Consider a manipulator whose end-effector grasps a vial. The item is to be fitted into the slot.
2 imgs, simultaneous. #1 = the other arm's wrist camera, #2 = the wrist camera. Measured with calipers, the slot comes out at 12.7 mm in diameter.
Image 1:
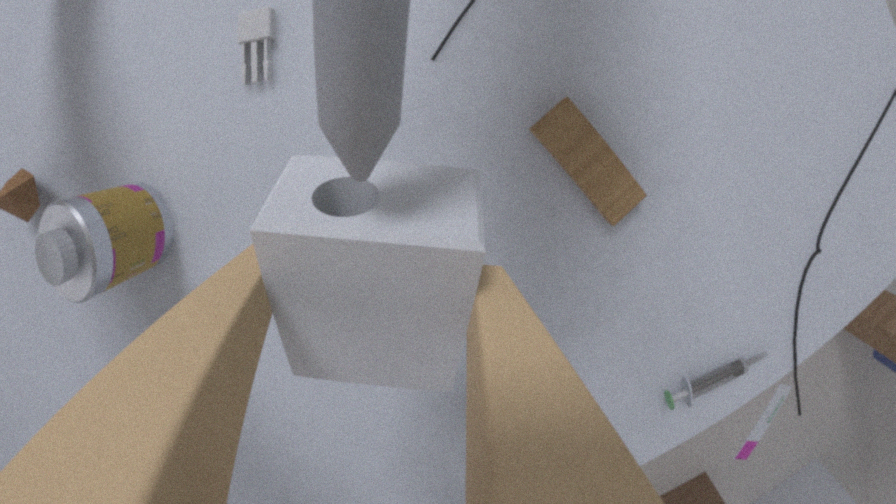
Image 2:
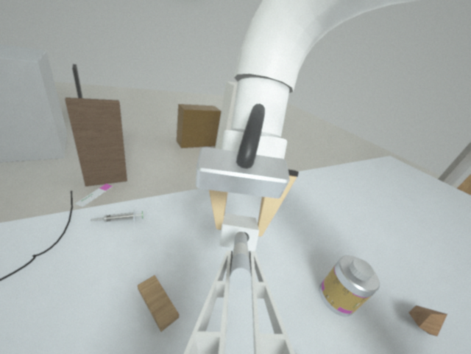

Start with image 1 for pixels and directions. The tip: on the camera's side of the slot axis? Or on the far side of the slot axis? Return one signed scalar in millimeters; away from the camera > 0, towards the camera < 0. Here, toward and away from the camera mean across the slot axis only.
-6.2

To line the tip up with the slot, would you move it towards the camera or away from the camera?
away

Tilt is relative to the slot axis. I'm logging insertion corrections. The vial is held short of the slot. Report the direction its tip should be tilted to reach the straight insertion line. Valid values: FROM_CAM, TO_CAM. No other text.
TO_CAM

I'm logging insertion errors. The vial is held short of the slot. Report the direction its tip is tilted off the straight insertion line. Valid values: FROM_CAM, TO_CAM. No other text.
FROM_CAM

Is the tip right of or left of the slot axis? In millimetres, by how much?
right, 2.6 mm

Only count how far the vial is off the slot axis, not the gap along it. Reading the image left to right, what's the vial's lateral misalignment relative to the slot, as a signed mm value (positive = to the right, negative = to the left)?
+2.6 mm

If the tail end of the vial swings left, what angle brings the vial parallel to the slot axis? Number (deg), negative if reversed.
-1

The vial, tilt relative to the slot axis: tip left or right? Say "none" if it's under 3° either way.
none
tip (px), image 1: [360, 175]
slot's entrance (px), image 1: [345, 195]
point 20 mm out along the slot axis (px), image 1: [343, 93]
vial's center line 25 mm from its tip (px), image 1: [360, 26]
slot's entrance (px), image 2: [243, 237]
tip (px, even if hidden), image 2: [240, 234]
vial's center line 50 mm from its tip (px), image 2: [240, 250]
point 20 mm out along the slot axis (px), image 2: [243, 245]
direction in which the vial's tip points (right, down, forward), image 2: [0.03, 0.03, 1.00]
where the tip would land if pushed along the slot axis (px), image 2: [240, 232]
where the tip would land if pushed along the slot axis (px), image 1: [361, 215]
